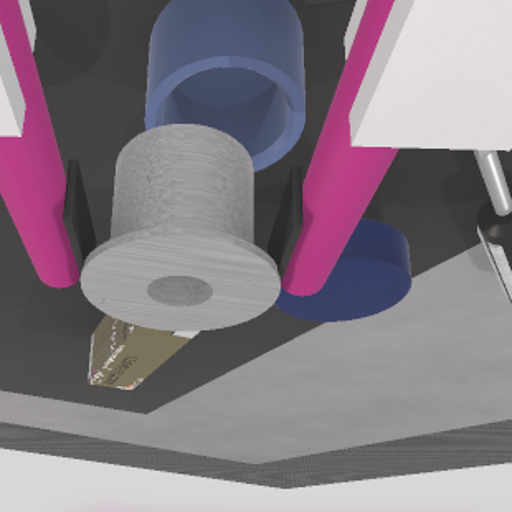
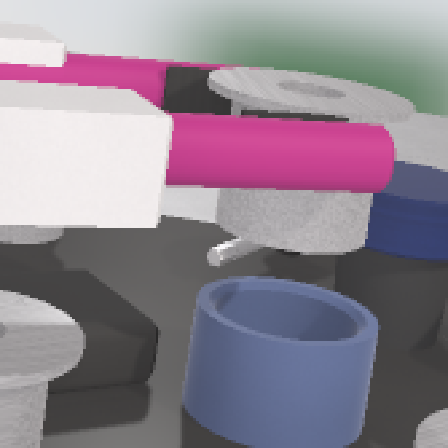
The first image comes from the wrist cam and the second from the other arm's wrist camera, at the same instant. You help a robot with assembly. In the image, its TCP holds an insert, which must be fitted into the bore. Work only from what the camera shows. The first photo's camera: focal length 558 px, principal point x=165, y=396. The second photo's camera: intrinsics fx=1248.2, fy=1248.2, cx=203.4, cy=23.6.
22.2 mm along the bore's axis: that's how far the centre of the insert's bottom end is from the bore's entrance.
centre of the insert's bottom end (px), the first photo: x=184, y=175
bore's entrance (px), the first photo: x=224, y=125
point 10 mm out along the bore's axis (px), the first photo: x=223, y=156
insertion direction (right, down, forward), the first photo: [0.04, -0.96, 0.29]
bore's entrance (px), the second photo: x=287, y=309
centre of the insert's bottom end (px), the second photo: x=289, y=228
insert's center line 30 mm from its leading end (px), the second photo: x=310, y=92
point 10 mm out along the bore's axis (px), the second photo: x=294, y=267
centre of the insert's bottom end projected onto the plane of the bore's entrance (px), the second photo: x=274, y=326
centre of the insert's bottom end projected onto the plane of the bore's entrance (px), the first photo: x=187, y=99

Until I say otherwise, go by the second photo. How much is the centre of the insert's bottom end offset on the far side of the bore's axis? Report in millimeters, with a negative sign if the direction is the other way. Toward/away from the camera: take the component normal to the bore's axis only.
-13

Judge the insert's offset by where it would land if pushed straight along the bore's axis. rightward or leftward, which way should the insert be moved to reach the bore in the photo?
rightward

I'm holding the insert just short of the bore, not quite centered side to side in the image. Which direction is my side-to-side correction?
Rightward.
